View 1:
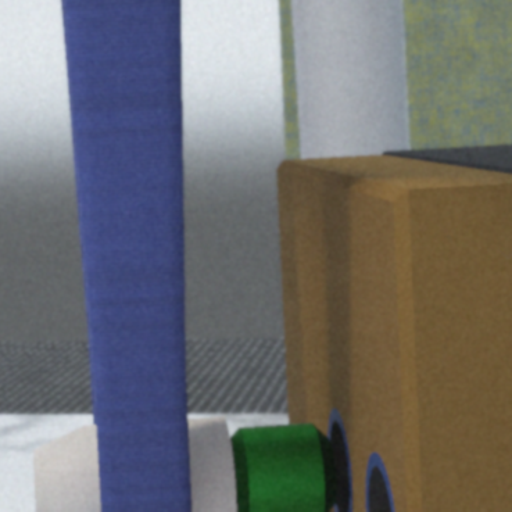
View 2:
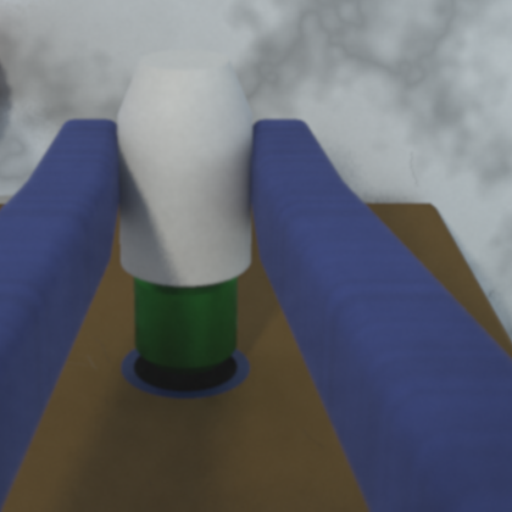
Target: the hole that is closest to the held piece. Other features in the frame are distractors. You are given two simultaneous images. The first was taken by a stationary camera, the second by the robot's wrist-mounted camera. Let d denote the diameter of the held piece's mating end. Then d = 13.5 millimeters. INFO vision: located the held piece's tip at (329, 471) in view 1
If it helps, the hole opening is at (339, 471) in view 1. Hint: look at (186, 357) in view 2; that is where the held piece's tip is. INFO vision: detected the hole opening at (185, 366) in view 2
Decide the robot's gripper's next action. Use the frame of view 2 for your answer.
It's lined up and straight, so guide it straight in.
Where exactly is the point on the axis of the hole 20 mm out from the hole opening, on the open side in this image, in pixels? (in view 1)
(194, 480)
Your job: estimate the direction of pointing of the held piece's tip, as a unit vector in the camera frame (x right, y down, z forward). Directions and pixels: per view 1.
[1.00, -0.06, 0.04]
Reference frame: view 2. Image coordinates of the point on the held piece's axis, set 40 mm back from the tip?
(184, 61)
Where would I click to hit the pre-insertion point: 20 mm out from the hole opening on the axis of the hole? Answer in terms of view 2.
(185, 225)
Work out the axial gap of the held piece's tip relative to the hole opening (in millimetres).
1.4 mm
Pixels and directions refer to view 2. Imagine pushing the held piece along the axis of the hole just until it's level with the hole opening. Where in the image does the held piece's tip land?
(186, 366)
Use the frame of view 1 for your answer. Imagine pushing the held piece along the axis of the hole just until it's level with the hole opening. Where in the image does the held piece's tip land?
(339, 470)
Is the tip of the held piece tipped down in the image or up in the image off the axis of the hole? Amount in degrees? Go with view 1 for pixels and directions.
0°
